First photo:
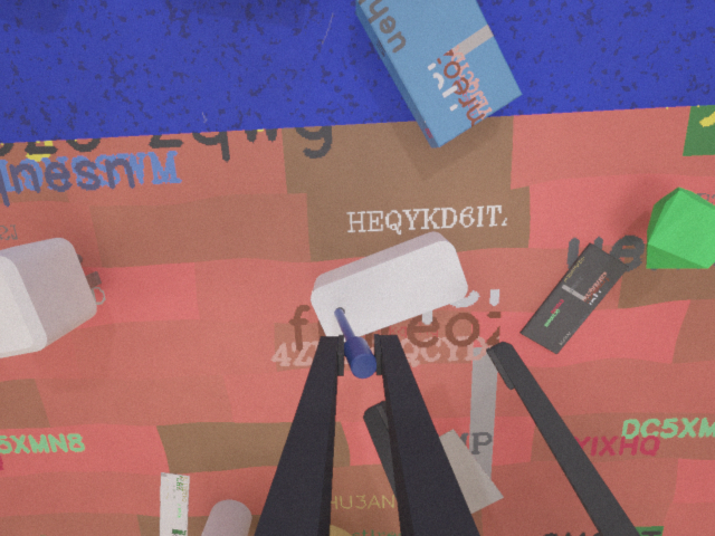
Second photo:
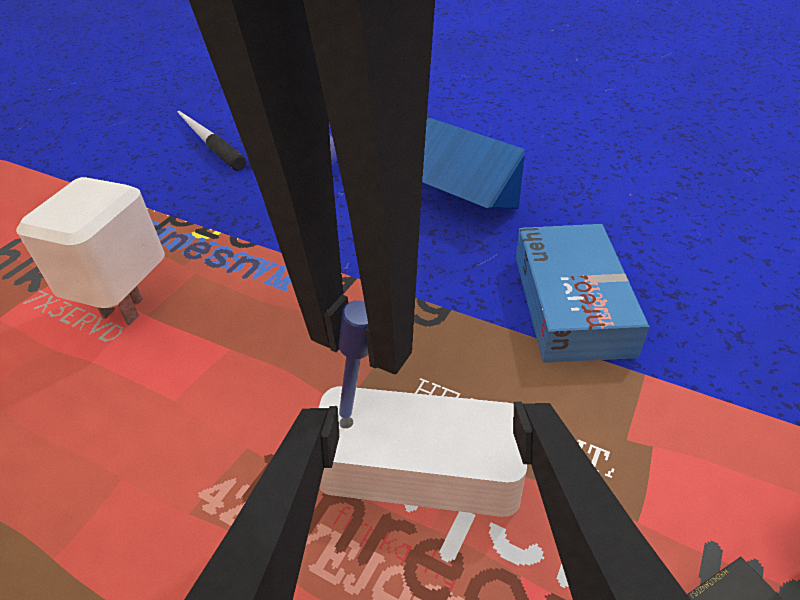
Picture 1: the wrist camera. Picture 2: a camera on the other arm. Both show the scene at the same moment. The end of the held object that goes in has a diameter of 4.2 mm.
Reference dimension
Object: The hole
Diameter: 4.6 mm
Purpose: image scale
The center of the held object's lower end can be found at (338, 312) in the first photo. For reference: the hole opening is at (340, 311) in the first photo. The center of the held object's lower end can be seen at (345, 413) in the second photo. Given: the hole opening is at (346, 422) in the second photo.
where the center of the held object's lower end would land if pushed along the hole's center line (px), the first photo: (338, 309)
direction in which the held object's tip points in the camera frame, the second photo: [-0.14, 0.66, 0.74]
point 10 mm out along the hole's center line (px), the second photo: (342, 403)
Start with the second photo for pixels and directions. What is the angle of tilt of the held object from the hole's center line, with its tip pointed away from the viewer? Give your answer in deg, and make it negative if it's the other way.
7.2
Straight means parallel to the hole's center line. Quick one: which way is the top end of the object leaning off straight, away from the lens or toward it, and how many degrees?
Toward the lens, 7.2°
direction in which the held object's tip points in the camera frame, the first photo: [-0.18, -0.24, 0.95]
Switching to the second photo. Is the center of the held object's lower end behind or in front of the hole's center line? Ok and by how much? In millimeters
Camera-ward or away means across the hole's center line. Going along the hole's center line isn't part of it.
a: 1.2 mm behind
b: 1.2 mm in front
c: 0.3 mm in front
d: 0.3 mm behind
a
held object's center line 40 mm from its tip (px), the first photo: (358, 354)
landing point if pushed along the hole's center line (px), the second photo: (346, 419)
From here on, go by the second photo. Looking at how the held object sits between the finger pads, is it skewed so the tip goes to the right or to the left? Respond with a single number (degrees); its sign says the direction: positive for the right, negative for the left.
-11.9
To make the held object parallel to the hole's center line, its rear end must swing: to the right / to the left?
left
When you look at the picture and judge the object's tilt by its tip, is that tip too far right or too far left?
The tip is too far left.
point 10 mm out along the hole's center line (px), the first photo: (339, 320)
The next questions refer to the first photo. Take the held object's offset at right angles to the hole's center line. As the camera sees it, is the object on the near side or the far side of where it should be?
the near side
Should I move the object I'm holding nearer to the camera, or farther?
I should move it farther.
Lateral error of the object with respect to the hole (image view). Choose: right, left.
Left
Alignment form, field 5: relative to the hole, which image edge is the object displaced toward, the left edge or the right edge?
Left edge
